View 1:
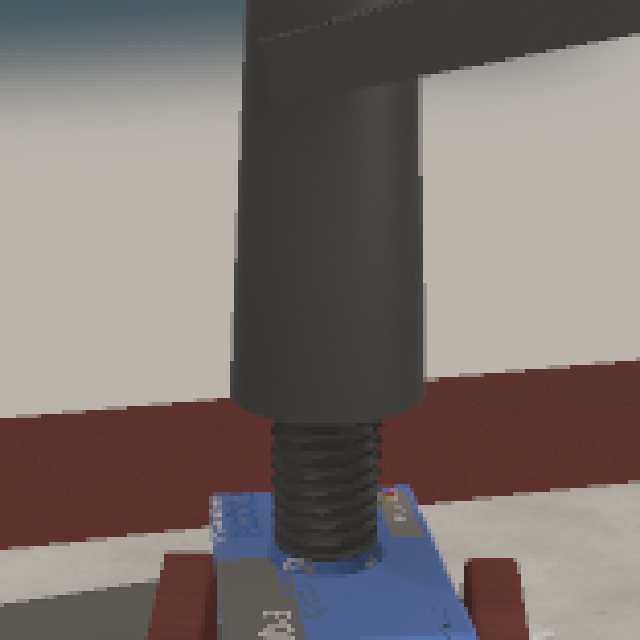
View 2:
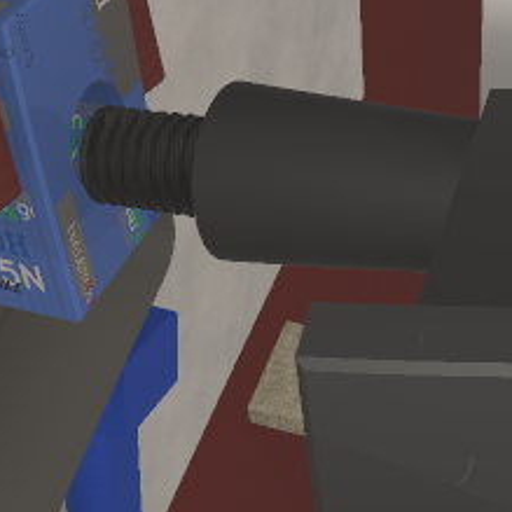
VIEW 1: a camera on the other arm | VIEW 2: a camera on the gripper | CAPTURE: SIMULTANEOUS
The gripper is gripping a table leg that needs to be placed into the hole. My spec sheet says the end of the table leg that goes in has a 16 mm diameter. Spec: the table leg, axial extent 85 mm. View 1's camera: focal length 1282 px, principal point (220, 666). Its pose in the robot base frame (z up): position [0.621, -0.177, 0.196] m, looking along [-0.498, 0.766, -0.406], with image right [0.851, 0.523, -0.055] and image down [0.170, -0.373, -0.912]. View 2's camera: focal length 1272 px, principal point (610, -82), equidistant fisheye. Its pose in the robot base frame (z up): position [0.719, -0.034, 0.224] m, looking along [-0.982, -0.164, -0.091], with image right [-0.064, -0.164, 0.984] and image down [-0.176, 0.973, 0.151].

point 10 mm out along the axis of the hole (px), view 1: (325, 487)
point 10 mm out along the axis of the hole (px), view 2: (154, 142)
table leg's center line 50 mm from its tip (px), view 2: (403, 189)

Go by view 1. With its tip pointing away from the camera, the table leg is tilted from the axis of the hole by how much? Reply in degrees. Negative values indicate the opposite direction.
1.5
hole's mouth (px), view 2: (98, 134)
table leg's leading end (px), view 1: (325, 539)
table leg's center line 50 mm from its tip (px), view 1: (329, 187)
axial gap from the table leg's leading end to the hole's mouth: 0.3 mm

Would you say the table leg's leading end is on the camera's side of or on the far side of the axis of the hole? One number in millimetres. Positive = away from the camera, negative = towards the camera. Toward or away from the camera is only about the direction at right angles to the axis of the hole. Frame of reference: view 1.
3.3
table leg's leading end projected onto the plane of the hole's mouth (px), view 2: (101, 153)
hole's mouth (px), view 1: (325, 551)
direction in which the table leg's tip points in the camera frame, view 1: [0.03, 0.85, 0.52]
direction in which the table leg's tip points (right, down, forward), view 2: [-0.99, -0.04, 0.16]
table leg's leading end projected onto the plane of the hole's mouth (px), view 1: (325, 542)
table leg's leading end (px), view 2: (103, 153)
